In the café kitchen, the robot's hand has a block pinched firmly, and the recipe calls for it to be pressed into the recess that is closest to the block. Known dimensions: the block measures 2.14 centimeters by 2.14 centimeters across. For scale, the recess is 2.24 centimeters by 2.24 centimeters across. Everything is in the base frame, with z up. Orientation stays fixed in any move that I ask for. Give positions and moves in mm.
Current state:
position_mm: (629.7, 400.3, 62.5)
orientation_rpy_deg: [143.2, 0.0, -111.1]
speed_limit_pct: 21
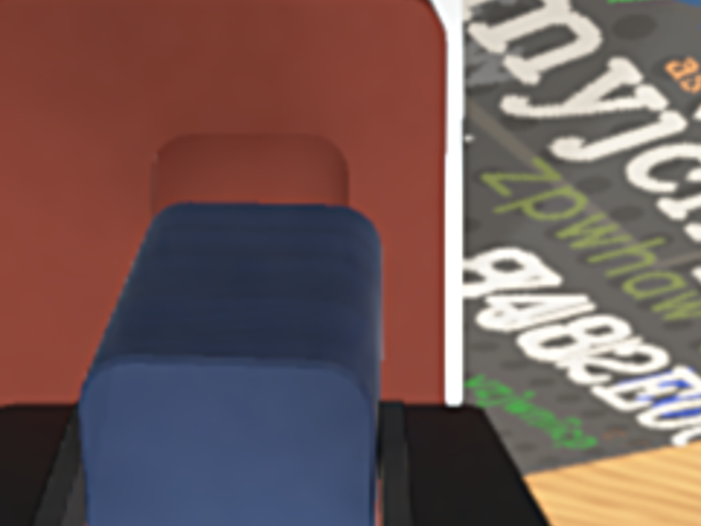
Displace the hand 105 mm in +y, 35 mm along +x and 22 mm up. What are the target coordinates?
(664.7, 505.3, 84.5)
